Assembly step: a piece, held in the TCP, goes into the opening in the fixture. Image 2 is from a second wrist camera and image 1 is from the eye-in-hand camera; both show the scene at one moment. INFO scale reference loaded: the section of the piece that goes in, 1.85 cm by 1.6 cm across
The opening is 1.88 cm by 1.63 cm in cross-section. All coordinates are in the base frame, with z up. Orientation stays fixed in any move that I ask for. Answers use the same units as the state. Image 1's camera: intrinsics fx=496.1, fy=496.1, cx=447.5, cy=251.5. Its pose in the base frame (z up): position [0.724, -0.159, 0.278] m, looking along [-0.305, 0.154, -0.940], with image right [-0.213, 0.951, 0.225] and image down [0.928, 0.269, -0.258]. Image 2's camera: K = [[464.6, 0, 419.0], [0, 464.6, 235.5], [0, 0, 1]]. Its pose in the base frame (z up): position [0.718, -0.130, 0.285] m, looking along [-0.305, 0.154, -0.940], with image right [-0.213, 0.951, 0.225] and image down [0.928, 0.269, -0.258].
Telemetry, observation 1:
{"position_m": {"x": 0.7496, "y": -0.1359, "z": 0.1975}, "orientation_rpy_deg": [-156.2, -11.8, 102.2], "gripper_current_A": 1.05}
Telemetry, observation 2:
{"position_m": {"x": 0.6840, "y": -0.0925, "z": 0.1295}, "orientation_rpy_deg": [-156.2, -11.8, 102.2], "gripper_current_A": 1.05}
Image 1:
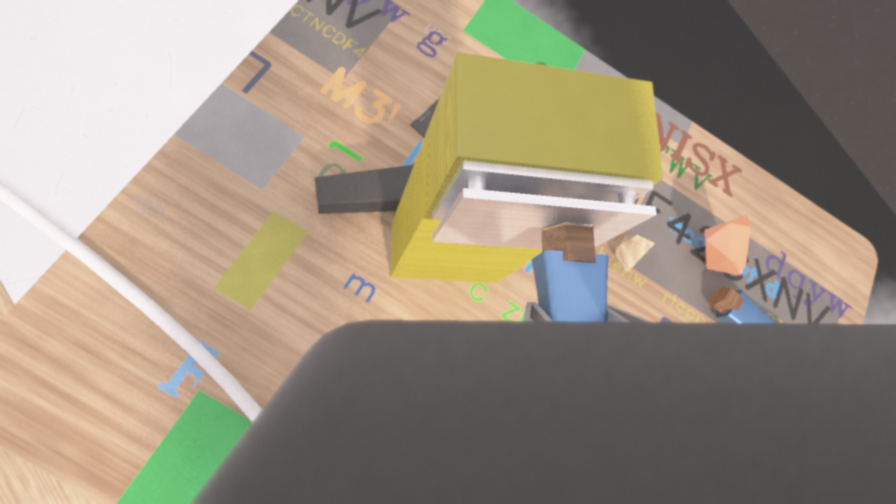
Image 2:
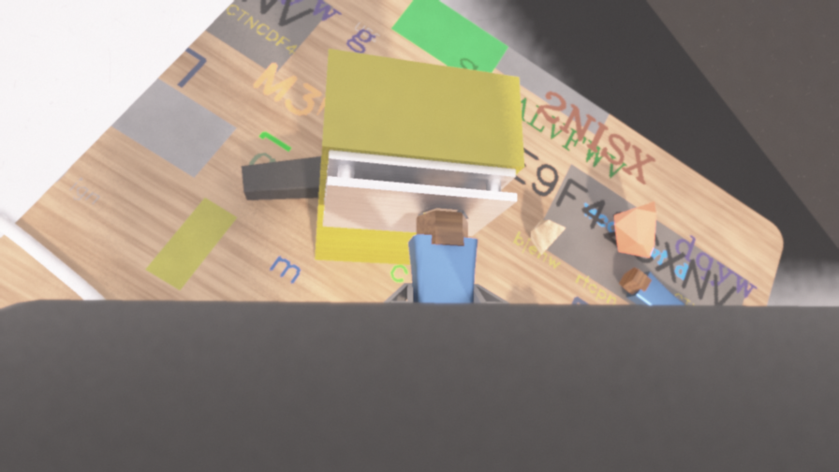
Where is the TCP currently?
{"x": 0.6840, "y": -0.0925, "z": 0.1295}

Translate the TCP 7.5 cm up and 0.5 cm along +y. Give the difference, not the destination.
{"x": 0.0000, "y": 0.0050, "z": 0.0750}

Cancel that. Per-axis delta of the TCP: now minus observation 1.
{"x": -0.0656, "y": 0.0434, "z": -0.0680}

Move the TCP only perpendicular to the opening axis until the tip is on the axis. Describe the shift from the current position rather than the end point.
{"x": -0.0002, "y": 0.0011, "z": -0.0022}
